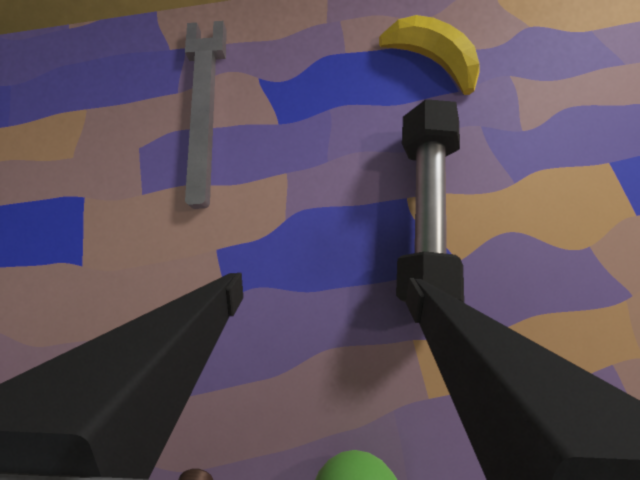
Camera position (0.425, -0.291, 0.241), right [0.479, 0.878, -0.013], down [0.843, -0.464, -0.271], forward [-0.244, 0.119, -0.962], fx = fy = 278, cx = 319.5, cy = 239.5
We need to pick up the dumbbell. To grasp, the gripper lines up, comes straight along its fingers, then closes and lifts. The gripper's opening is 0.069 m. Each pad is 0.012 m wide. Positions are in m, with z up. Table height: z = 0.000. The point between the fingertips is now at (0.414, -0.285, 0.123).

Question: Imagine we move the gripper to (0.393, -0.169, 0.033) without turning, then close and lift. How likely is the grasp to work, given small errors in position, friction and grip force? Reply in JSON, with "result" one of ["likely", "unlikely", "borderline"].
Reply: {"result": "unlikely"}

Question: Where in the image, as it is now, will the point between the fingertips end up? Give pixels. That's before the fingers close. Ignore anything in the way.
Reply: (438, 206)

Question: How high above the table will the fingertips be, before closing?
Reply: 0.033 m

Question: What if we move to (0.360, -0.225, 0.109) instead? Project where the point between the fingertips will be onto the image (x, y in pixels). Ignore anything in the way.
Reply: (372, 148)

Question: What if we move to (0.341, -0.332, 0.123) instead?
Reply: (160, 198)

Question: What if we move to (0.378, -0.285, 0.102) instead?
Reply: (291, 231)

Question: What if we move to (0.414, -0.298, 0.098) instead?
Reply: (301, 305)

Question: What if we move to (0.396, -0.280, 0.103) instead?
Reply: (316, 255)

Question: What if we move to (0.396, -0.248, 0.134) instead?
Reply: (382, 203)

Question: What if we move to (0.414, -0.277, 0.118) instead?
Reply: (340, 280)

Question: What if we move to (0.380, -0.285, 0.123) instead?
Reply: (288, 221)
